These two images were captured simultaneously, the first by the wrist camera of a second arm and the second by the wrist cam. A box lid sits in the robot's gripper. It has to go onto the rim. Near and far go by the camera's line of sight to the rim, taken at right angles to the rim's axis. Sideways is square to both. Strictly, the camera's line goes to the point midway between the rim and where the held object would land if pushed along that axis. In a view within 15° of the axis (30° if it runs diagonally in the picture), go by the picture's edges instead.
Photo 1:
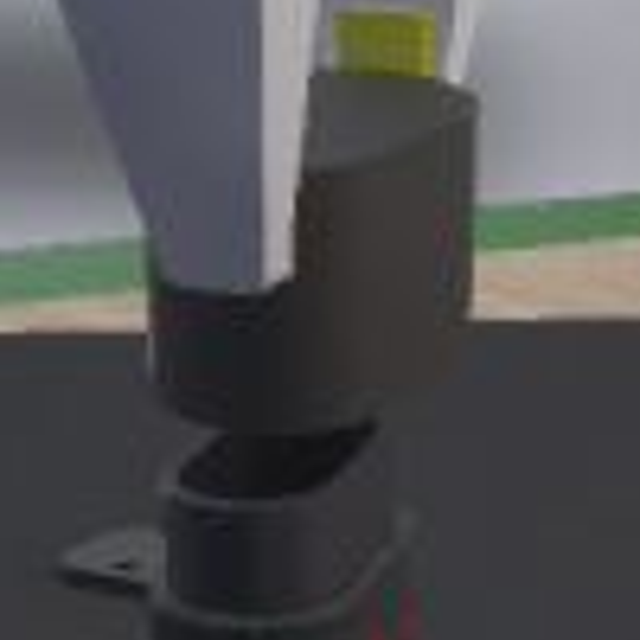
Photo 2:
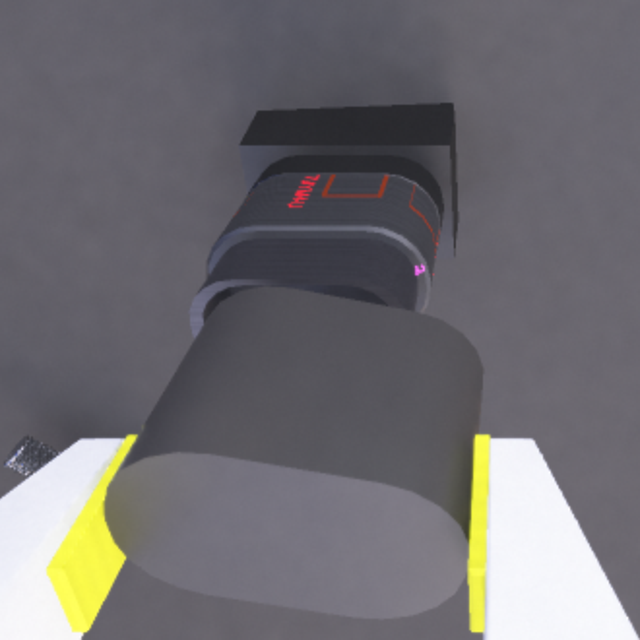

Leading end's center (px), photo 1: (315, 366)
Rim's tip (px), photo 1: (280, 449)
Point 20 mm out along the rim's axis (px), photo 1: (271, 256)
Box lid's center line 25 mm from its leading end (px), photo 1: (315, 125)
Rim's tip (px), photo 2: (300, 328)
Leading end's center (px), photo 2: (344, 365)
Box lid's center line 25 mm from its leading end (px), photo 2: (291, 533)
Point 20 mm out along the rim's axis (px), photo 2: (257, 435)
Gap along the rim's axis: 6.4 mm
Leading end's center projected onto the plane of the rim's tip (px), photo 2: (353, 335)
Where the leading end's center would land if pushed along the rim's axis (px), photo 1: (317, 425)

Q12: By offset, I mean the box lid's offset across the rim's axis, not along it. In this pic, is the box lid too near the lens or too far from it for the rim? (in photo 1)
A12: Too far

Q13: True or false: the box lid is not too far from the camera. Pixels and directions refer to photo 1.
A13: False

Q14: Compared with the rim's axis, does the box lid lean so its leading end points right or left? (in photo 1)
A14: Left

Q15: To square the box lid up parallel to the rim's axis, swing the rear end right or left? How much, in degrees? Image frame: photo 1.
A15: Left, 2 deg

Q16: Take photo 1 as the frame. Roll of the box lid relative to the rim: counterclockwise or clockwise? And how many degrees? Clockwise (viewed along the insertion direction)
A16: Clockwise, 12 deg

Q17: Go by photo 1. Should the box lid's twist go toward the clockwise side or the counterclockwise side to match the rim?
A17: counterclockwise

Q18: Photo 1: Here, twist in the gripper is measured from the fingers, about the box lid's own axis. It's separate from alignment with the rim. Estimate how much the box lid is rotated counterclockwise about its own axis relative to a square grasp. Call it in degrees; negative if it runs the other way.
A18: -12

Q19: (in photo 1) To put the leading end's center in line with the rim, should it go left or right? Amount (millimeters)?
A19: Left, 3.9 mm

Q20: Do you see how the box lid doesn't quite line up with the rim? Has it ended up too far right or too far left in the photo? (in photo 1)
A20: It's ended up too far right.

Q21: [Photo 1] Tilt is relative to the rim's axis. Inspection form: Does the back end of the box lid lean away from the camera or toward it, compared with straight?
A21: The back end leans 3° toward the camera.

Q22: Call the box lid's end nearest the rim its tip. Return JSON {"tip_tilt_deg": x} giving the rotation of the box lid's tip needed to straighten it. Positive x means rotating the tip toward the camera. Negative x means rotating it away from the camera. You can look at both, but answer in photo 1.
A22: {"tip_tilt_deg": 3}

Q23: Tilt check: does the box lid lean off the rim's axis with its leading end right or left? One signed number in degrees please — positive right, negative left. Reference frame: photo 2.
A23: 1
